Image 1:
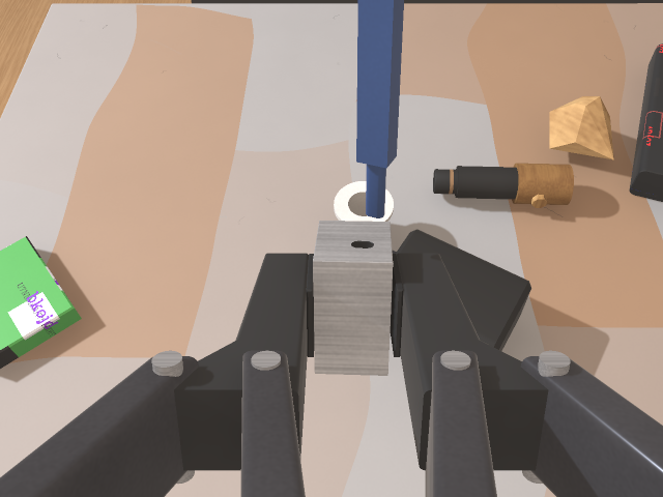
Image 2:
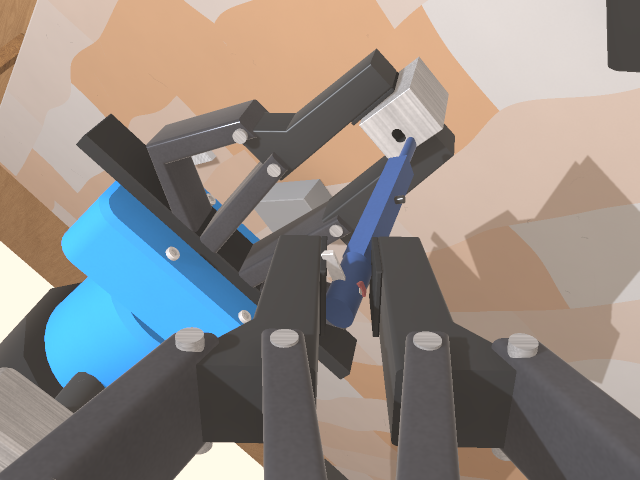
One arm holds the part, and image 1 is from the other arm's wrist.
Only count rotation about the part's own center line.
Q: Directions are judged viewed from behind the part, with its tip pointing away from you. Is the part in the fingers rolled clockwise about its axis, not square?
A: no

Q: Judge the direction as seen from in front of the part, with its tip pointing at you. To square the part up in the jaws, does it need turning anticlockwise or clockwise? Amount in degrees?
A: anticlockwise, 22 deg

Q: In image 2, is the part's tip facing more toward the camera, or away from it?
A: away
